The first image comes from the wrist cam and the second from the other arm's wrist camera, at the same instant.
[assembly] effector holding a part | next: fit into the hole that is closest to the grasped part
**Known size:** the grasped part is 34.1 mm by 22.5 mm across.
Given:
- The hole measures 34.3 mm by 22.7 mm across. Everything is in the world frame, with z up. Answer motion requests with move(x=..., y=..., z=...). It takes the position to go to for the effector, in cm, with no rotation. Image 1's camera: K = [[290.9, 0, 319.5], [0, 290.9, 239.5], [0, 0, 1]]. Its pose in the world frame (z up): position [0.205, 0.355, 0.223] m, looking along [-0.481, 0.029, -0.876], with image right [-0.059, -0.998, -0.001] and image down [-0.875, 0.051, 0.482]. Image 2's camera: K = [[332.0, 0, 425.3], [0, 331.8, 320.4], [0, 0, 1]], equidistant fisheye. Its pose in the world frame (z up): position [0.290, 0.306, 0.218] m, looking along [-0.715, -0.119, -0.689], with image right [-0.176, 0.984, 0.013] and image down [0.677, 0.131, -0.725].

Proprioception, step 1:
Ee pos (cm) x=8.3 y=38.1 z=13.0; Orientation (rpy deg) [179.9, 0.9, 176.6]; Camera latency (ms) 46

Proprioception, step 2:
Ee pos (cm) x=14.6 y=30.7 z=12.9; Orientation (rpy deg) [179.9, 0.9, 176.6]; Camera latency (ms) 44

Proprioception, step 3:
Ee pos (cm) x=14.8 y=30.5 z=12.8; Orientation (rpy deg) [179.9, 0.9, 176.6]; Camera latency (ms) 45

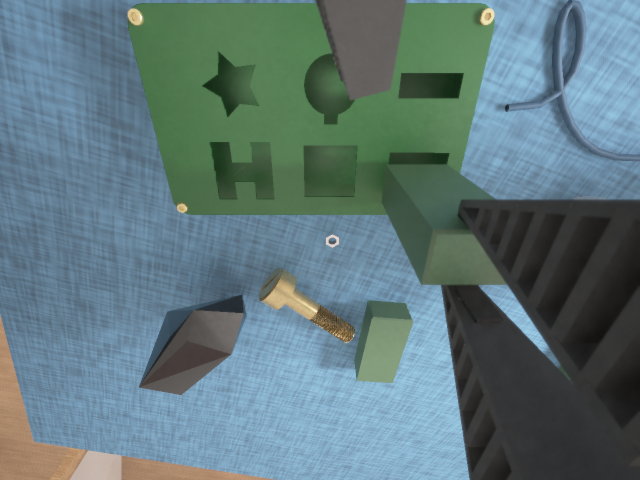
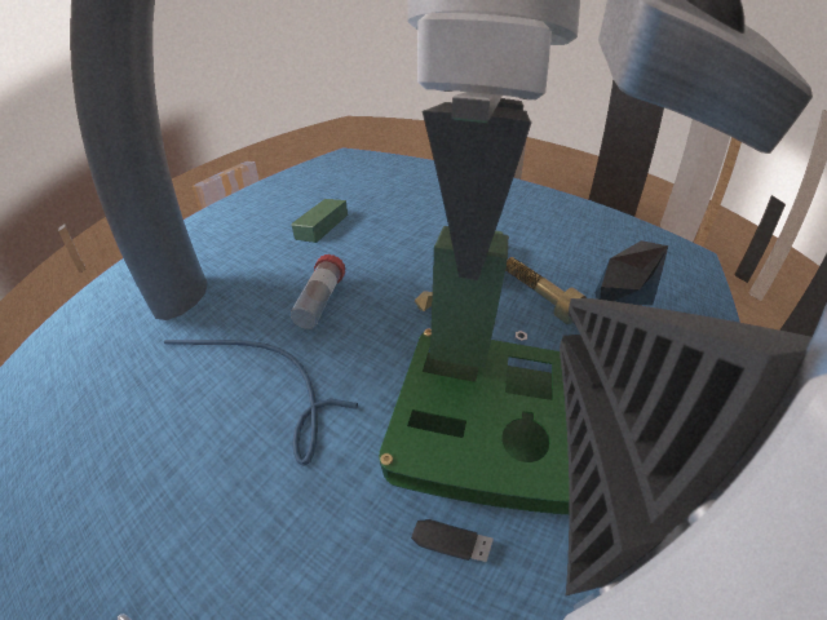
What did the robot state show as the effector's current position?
x=14.8 y=30.5 z=12.8
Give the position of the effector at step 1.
x=8.3 y=38.1 z=13.0
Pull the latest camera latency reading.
45 ms
